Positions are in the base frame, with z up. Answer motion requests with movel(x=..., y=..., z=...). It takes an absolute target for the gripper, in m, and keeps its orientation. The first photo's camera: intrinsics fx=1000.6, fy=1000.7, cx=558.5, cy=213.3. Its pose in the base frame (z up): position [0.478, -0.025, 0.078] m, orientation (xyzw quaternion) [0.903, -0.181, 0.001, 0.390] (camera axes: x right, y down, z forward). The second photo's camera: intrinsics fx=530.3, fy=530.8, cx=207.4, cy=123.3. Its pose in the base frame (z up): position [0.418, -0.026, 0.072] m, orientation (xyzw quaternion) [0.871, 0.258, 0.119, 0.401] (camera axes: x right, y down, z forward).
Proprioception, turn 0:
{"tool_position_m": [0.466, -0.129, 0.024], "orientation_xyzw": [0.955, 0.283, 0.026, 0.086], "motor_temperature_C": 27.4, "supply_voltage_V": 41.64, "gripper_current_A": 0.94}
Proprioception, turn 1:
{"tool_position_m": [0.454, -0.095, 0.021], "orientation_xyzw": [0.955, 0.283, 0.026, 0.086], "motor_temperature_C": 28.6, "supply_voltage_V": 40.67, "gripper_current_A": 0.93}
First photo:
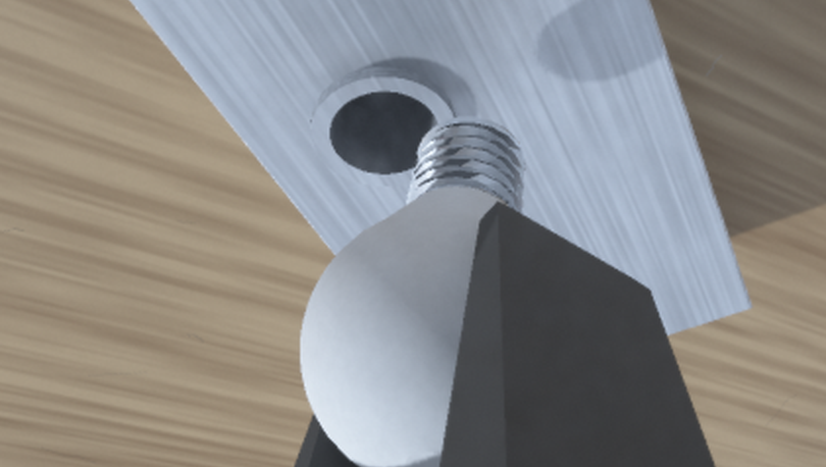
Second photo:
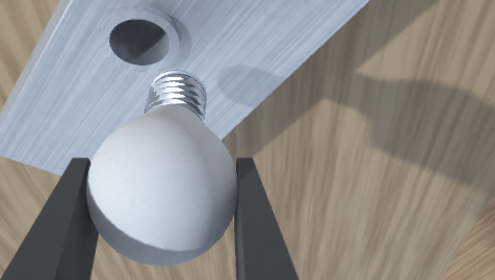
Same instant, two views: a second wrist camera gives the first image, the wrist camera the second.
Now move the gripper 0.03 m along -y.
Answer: movel(x=0.454, y=-0.125, z=0.021)

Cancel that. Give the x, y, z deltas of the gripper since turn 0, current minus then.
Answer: [-0.012, 0.034, -0.003]
